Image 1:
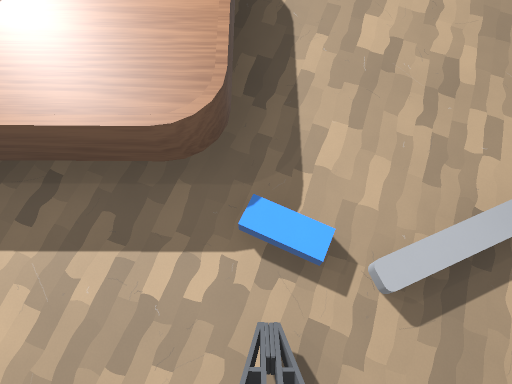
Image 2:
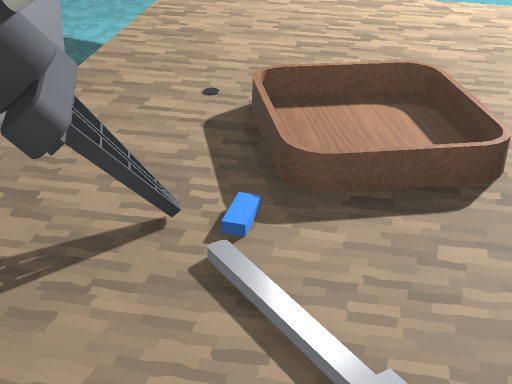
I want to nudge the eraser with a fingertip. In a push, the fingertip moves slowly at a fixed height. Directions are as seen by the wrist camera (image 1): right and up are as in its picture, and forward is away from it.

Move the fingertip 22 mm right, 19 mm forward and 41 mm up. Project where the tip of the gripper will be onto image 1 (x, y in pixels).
(306, 242)

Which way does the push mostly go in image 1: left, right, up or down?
up

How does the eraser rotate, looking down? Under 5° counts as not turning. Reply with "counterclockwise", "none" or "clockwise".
counterclockwise
